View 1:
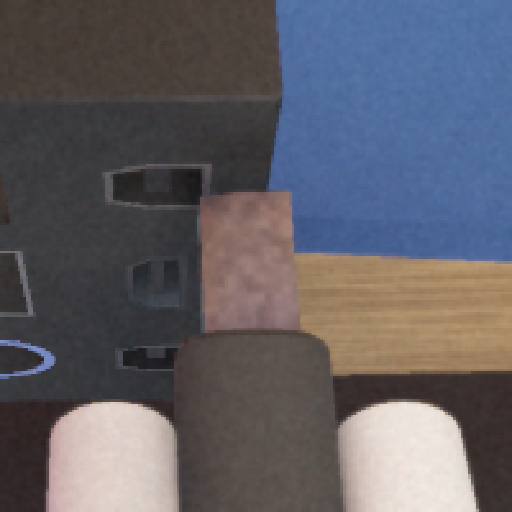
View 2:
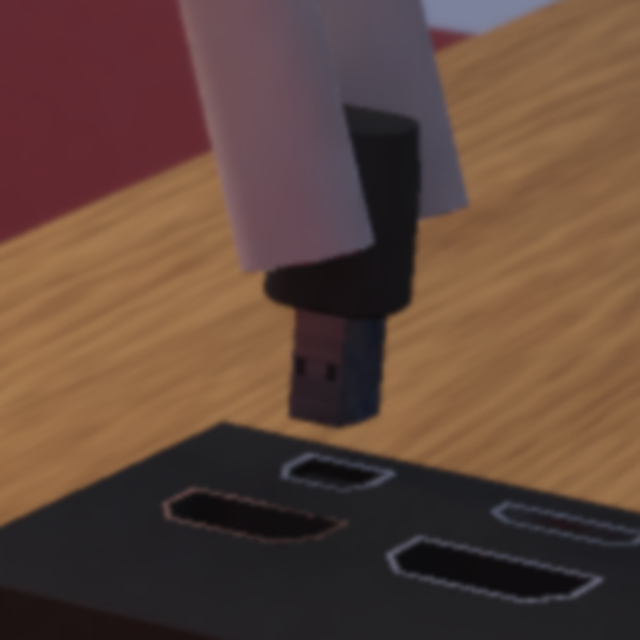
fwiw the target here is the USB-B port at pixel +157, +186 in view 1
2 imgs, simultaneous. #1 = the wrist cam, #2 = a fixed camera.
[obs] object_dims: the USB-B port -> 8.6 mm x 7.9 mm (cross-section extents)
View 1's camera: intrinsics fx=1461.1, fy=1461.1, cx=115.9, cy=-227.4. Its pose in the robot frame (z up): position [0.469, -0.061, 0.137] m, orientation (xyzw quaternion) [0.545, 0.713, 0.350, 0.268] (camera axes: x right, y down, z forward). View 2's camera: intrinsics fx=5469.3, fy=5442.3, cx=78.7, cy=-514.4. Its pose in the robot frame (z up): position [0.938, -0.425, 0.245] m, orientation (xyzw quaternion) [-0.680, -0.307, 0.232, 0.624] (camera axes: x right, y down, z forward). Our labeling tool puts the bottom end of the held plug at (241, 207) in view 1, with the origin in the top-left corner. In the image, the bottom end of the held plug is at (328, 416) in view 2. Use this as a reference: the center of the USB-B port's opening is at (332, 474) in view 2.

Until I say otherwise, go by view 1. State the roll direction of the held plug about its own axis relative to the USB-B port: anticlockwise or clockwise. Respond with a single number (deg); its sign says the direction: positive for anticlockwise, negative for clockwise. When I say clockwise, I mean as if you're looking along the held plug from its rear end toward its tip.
-1

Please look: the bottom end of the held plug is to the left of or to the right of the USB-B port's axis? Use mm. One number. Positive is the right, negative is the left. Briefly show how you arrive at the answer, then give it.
Tip at (241, 207), USB-B port at (157, 186)
Gap along the axis ≈ 3.5 mm
Pushed straight in, it lands at (239, 167)
Its miss has a component of 82.7 px to the right
Scale that way ≈ 11.57 px/mm
Offset = 82.7 / 11.57 = 7.1 mm
Answer: 7.1

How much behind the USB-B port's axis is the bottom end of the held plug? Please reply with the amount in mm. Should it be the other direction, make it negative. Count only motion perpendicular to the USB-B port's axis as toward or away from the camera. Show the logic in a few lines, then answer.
View 1: tip at (241, 207), USB-B port at (157, 186)
View 2: tip at (328, 416), USB-B port at (332, 474)
Let g be the gap along the axis, d the offset away from view 1's camera, and s the offset to the right in view 1
s ≈ 7.1 mm
In view 1 it looks 1.7 mm out along the axis: 0.93 g + 0.37 d - 0.01 s = 1.7
In view 2 it looks -0.8 mm across the axis (right is positive): 0.92 d + 0.39 s = -0.8
Solving: g = 3.4 mm, d = -3.9 mm
Answer: -3.9

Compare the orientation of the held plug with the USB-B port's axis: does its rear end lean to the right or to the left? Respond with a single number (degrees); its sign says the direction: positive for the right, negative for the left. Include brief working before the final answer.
Tip at (241, 207)
20 mm back along its center line: (255, 465)
If it were straight, that would be at (255, 465)
The difference has a component of 0.0 px to the left
At about 13.28 px/mm, that's 0.0 / 13.28 = 0.0 mm
Its rear end leans asin(0.0 / 20) = 0° that way
Answer: 0

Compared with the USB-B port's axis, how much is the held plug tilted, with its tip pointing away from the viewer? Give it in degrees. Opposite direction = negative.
0

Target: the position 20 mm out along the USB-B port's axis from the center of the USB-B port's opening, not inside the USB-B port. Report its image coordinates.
(162, 430)

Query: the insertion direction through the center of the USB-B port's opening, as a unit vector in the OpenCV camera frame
[0.00, -0.79, 0.61]

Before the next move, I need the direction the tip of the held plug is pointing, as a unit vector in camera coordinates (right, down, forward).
[0.00, -0.79, 0.61]

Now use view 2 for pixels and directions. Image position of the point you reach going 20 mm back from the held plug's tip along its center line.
(342, 224)

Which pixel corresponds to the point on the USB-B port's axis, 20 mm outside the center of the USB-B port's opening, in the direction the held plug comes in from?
(346, 279)

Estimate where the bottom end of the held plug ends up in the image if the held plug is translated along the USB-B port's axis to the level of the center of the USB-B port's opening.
(325, 450)
